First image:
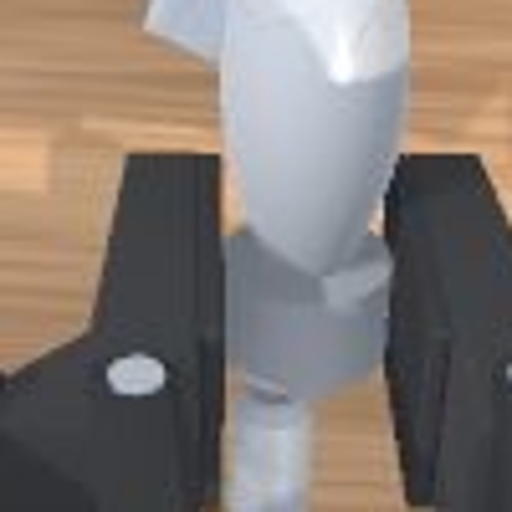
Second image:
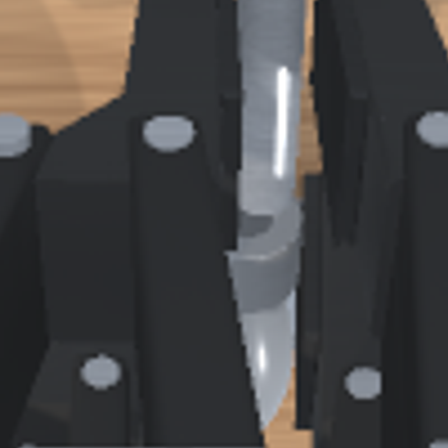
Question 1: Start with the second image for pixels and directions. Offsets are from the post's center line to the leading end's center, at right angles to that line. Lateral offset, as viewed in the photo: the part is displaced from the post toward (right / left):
Left
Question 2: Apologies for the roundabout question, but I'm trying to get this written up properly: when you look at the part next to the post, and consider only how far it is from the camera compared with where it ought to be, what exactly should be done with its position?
Move it closer to the camera
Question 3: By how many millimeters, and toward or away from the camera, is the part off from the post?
2.0 mm away from the camera.
